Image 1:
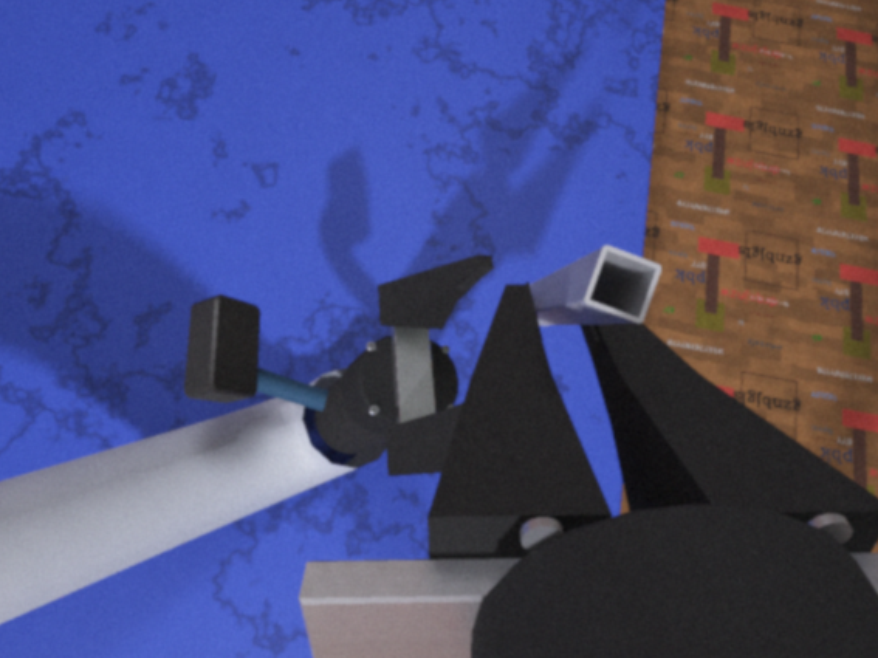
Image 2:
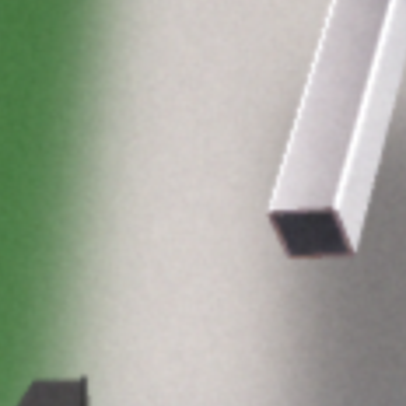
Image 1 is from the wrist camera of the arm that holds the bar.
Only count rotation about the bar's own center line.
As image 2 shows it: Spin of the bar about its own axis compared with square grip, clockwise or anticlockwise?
Anticlockwise
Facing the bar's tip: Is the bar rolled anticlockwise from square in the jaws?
Yes
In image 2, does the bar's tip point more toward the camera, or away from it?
Toward
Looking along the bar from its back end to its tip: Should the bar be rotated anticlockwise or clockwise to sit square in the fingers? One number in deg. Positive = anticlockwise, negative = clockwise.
21
